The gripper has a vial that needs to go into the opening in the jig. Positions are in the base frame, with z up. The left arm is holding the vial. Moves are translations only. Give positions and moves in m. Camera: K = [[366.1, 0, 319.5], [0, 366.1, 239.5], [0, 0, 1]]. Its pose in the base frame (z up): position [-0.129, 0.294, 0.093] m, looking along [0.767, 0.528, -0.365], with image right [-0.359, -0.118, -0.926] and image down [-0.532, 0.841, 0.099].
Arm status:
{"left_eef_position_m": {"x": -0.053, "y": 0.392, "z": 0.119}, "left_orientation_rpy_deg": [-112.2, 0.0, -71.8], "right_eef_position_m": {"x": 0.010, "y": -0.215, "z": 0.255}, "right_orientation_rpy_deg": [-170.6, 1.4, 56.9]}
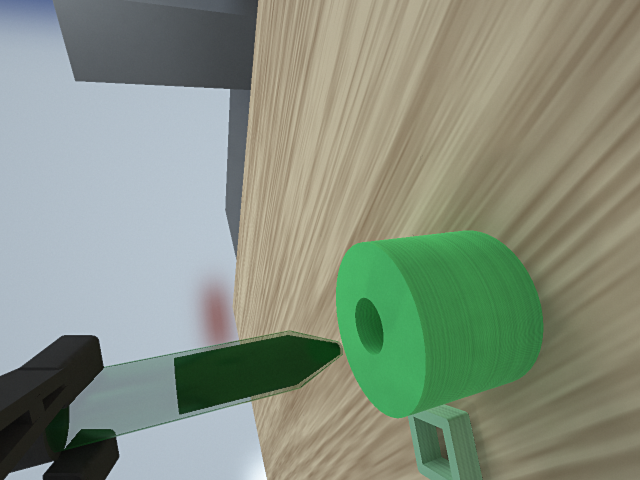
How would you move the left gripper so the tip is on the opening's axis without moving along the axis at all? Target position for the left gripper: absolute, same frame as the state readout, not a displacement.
{"x": -0.051, "y": 0.386, "z": 0.119}
